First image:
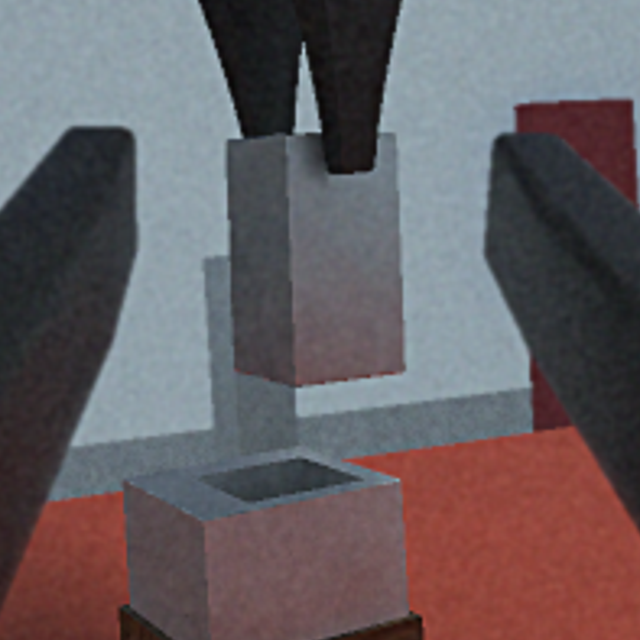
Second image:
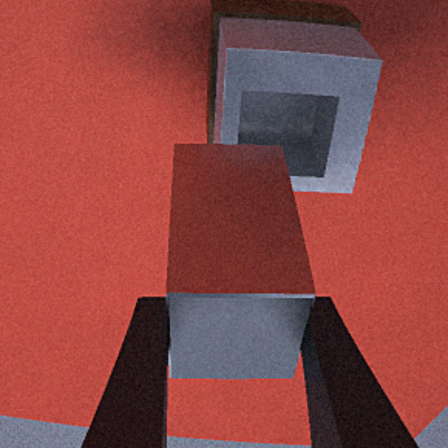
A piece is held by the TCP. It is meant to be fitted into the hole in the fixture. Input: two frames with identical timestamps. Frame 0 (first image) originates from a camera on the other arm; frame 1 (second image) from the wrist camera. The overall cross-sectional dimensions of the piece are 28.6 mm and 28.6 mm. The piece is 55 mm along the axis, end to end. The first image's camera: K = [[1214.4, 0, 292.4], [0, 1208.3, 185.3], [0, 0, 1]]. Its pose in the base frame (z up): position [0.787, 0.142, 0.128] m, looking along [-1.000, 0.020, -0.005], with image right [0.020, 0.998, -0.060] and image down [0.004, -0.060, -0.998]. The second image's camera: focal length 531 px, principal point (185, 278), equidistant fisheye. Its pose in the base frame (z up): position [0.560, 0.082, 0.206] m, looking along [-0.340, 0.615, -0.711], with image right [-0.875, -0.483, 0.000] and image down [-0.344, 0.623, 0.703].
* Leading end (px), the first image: (318, 372)
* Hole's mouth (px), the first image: (276, 478)
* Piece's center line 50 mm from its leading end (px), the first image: (309, 155)
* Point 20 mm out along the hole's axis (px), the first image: (271, 397)
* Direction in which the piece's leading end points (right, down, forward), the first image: [0.04, 1.00, 0.01]
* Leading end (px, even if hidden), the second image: (225, 186)
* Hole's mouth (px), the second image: (285, 136)
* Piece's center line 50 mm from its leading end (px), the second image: (235, 325)
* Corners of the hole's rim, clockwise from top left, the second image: (241, 90), (339, 96), (323, 177), (234, 174)
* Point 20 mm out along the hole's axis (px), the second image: (296, 169)
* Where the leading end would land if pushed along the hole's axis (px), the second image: (220, 137)
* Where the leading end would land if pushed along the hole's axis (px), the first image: (325, 494)
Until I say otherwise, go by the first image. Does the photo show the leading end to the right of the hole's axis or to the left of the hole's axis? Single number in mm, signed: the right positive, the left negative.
11.3
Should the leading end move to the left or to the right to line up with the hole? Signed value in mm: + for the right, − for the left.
-11.3
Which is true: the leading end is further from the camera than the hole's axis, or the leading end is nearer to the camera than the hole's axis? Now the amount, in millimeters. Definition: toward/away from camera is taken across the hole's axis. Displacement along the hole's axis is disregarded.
Nearer, 18.1 mm
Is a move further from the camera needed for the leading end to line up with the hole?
Yes
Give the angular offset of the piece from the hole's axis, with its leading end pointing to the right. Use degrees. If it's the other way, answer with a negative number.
-1.3
